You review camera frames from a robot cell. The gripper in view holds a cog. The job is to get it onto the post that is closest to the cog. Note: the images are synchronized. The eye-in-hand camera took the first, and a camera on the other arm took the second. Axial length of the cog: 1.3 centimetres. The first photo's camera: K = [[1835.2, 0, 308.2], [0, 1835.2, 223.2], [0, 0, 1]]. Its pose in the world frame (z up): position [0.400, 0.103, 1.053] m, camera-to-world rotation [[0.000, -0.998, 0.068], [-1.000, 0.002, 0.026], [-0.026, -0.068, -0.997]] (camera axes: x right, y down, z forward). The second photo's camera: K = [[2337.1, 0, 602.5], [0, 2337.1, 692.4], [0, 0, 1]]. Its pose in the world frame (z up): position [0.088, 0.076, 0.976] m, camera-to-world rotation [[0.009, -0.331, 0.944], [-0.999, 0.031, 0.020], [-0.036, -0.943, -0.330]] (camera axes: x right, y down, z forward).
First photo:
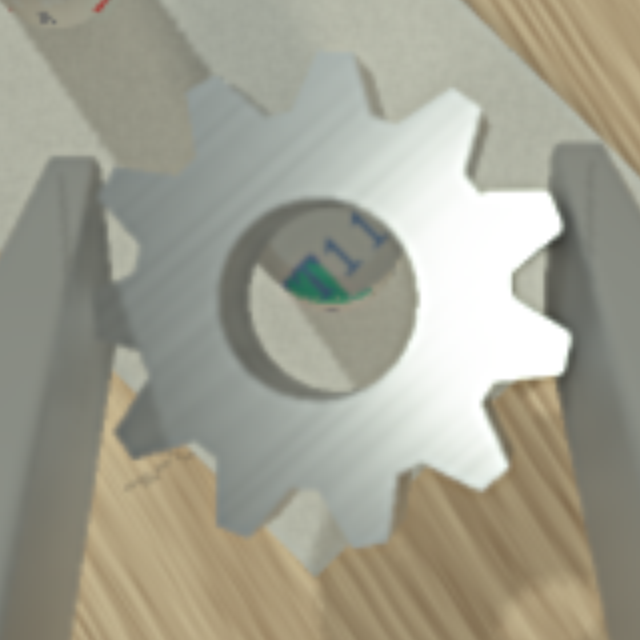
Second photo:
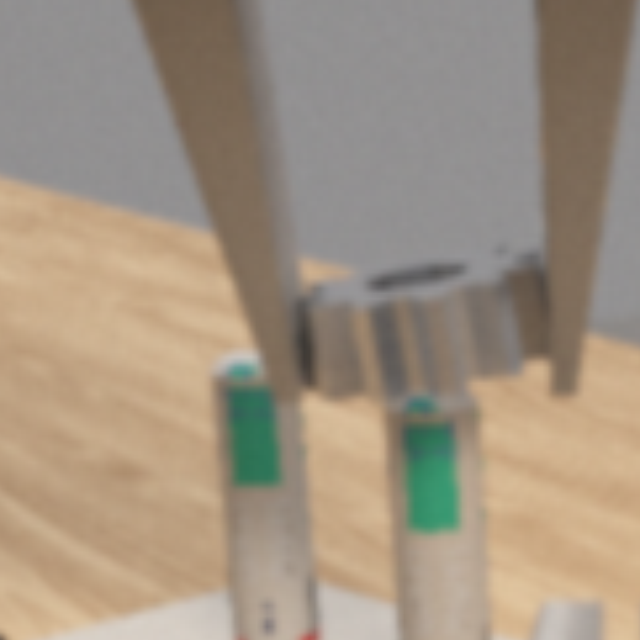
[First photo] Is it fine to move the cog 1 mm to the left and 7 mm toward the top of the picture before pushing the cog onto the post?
No. Swing the cog's top 7° to the right, pivoting on its bottom. Then make that move, and slide it straight on.
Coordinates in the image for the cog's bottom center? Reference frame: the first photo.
(341, 298)
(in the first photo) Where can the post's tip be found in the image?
(326, 213)
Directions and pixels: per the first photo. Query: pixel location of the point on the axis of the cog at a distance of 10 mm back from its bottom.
(323, 299)
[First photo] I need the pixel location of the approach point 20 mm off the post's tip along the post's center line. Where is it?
(321, 191)
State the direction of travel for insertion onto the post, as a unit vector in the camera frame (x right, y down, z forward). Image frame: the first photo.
[0.03, 0.07, 1.00]
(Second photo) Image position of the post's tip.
(430, 391)
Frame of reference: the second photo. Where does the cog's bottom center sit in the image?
(433, 368)
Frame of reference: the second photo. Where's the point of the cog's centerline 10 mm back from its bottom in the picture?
(419, 296)
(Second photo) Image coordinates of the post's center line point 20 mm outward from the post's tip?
(421, 247)
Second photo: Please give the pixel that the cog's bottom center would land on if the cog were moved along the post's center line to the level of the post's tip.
(435, 401)
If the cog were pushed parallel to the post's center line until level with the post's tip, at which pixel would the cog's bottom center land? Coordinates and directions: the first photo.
(341, 300)
